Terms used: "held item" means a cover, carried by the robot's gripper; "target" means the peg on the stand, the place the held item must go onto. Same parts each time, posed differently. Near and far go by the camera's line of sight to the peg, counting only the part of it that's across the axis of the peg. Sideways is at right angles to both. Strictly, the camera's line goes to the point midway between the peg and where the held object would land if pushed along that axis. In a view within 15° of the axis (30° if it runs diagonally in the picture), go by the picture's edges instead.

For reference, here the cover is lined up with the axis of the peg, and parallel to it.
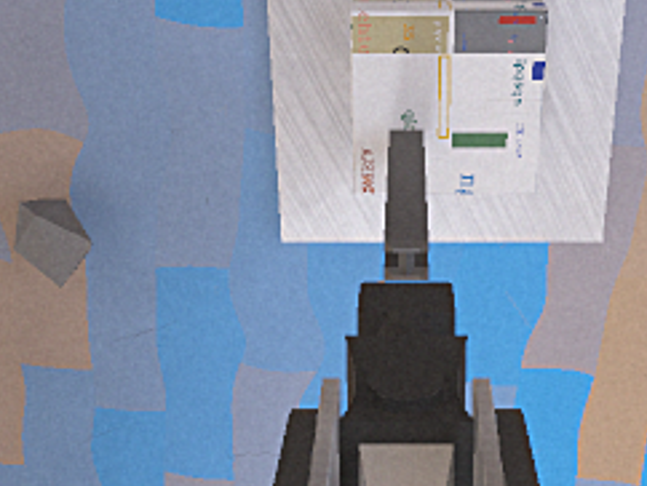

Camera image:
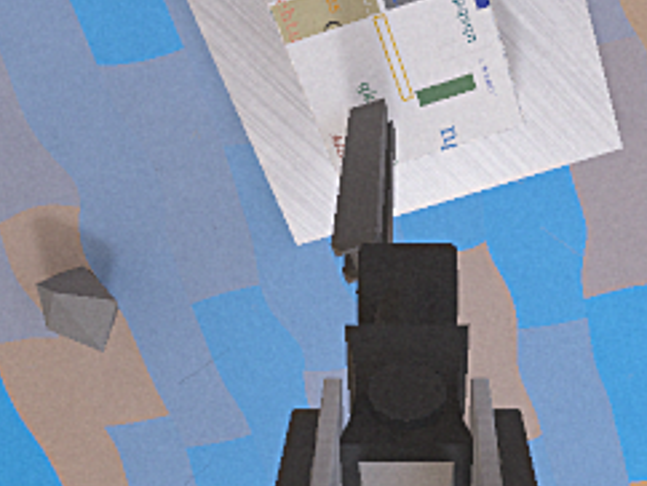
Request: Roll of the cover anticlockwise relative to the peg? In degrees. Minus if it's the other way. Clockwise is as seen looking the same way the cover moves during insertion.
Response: -19
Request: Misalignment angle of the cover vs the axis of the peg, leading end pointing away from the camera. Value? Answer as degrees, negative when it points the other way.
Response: -10
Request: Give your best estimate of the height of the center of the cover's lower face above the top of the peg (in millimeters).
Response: 11 mm

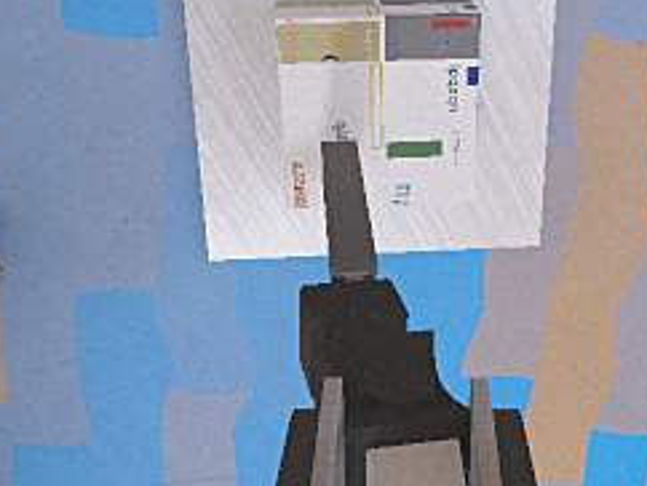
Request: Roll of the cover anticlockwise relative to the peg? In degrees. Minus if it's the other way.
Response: -3
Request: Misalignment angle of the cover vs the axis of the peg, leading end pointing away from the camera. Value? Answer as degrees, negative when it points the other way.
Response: -1
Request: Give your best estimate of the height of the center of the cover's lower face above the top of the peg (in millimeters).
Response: 12 mm

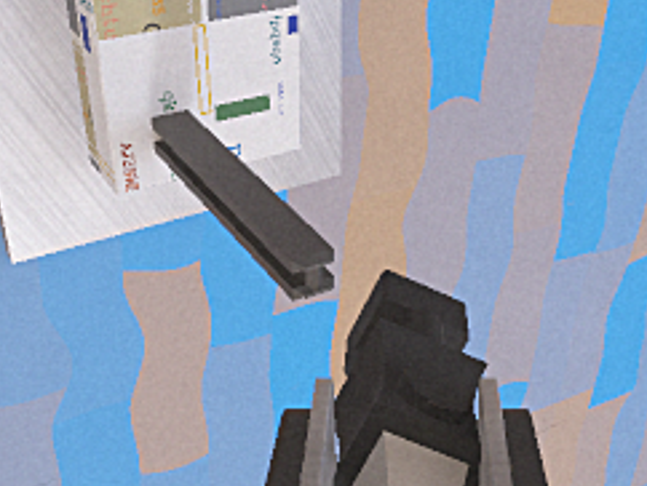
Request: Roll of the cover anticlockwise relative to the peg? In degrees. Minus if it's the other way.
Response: -26
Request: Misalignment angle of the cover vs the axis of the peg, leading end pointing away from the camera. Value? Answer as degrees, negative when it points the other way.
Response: 28
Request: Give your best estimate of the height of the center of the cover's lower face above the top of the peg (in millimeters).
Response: 16 mm

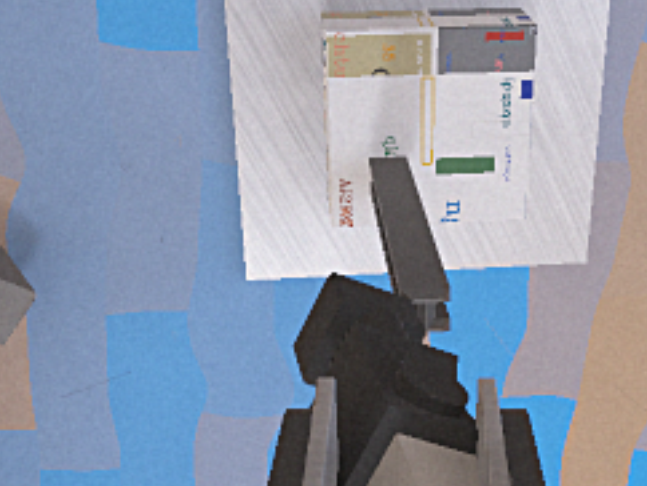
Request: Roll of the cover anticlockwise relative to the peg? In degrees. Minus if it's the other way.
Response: -28
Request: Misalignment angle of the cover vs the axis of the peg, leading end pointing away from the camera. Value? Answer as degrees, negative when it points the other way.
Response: -2
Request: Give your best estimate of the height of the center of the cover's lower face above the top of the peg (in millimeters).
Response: 1 mm

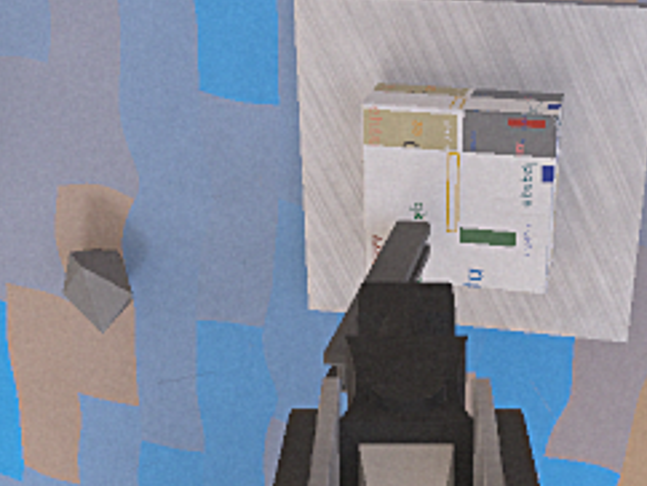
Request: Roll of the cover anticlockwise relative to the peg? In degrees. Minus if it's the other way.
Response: 0
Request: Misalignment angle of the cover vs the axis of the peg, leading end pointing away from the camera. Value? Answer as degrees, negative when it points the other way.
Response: 5
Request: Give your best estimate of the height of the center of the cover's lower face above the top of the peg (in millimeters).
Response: 11 mm

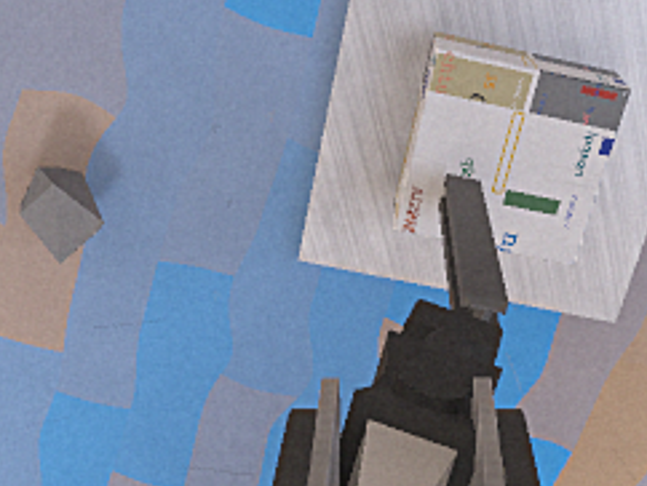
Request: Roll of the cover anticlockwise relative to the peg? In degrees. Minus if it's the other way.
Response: -3
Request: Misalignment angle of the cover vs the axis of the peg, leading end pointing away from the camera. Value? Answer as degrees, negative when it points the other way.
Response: 9
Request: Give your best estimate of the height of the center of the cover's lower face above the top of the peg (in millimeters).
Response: 12 mm

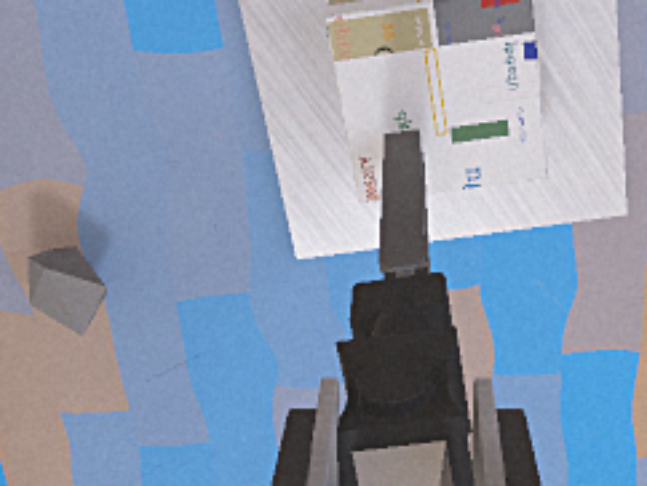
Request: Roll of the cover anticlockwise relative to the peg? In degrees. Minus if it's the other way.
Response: 0
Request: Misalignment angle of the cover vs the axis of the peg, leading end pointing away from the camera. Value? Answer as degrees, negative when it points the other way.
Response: 0
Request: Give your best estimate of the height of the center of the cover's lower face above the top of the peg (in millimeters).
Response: 11 mm
